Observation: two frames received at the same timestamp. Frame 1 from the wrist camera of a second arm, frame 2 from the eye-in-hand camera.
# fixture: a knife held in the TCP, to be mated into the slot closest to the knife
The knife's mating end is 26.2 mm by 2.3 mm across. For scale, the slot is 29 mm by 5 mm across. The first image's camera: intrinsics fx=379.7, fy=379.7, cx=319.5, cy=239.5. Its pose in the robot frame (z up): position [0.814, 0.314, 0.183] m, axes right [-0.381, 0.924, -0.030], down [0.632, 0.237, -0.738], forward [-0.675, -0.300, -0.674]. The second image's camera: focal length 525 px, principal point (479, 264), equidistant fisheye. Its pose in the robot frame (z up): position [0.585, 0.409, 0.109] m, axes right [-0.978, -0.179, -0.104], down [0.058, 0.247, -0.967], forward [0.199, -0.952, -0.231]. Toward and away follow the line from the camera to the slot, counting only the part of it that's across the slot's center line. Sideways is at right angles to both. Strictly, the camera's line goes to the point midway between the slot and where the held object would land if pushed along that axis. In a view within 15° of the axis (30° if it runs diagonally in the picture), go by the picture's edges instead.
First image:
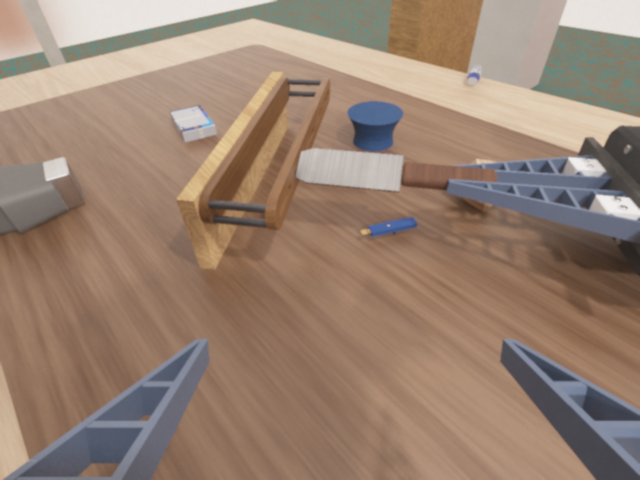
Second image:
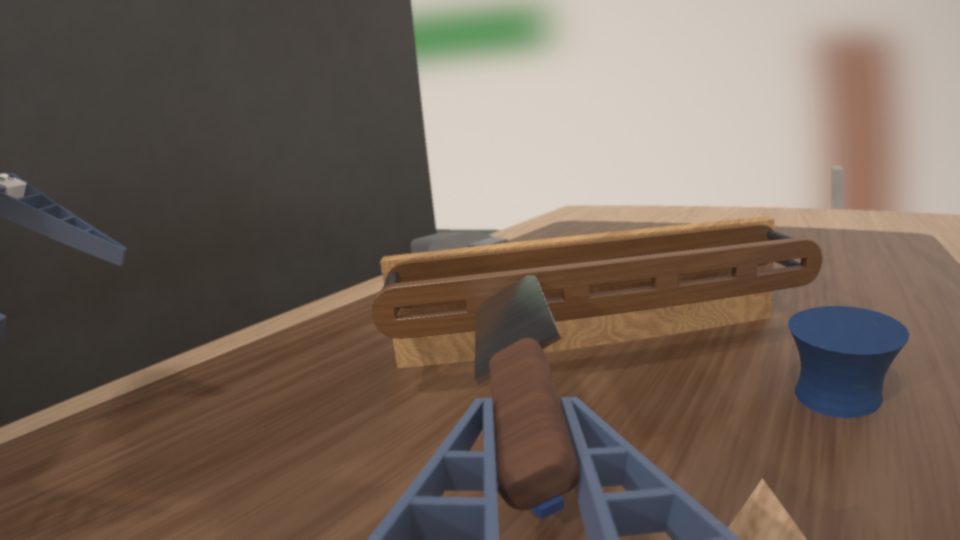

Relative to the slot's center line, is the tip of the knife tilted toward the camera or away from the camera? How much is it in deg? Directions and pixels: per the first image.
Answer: away, 2°
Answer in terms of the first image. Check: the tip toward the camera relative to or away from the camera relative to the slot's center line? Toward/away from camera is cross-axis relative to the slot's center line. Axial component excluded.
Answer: toward
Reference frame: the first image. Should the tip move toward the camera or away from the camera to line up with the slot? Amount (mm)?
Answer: away, 11 mm
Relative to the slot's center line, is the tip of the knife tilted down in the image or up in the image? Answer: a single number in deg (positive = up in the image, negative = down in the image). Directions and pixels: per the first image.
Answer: 1
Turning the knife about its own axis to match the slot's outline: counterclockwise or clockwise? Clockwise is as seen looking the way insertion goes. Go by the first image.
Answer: clockwise
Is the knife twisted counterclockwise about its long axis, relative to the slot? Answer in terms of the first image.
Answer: yes
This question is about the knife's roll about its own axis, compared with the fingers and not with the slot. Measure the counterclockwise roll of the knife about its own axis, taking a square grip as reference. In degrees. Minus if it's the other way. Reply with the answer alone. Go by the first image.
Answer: 32
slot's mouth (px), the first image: (299, 164)
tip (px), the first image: (298, 164)
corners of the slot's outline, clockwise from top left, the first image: (303, 151), (303, 157), (294, 179), (294, 173)
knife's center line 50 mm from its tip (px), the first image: (373, 171)
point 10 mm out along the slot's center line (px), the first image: (313, 165)
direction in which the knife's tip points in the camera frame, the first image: [-0.98, -0.12, 0.17]
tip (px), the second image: (505, 289)
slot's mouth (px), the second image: (528, 299)
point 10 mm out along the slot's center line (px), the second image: (532, 306)
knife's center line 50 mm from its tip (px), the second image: (513, 335)
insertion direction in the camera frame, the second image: [-0.04, -0.23, 0.97]
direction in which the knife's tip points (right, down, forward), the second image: [0.00, -0.23, 0.97]
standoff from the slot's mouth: 2 mm
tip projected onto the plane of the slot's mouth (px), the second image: (505, 288)
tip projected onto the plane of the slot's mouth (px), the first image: (295, 164)
